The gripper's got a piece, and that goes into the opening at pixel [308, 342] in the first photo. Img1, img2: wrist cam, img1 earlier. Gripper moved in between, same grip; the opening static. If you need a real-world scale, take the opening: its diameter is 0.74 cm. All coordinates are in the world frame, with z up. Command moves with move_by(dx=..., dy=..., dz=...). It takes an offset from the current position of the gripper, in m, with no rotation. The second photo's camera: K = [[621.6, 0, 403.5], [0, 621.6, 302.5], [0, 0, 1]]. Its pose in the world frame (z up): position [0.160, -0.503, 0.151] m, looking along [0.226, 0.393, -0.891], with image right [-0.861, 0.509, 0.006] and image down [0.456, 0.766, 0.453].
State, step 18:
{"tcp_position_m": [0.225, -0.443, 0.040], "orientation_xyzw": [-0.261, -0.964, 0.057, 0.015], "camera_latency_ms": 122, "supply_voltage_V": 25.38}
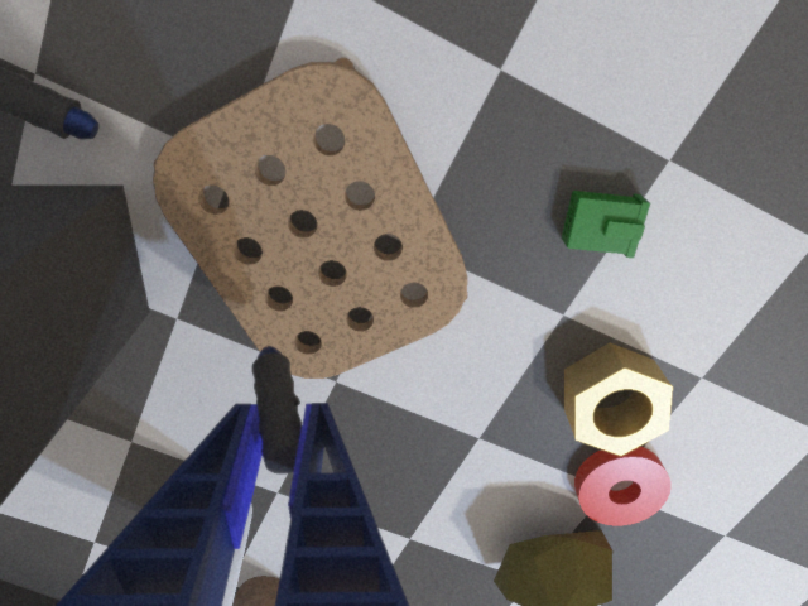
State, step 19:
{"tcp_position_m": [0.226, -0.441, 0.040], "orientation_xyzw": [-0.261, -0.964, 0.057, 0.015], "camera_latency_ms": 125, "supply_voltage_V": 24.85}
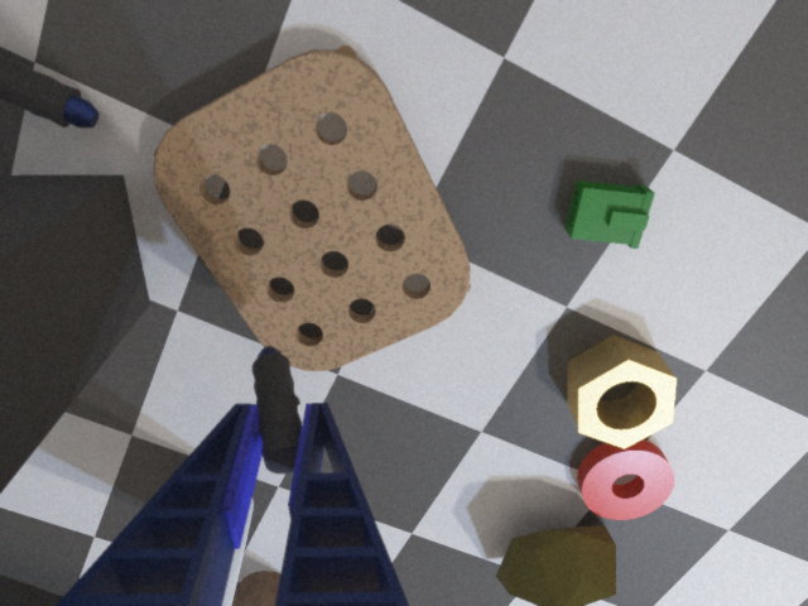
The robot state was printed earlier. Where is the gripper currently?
[0.226, -0.441, 0.040]
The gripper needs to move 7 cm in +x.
move_by(dx=0.070, dy=0.000, dz=0.000)
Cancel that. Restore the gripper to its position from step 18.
move_by(dx=-0.001, dy=-0.002, dz=0.000)
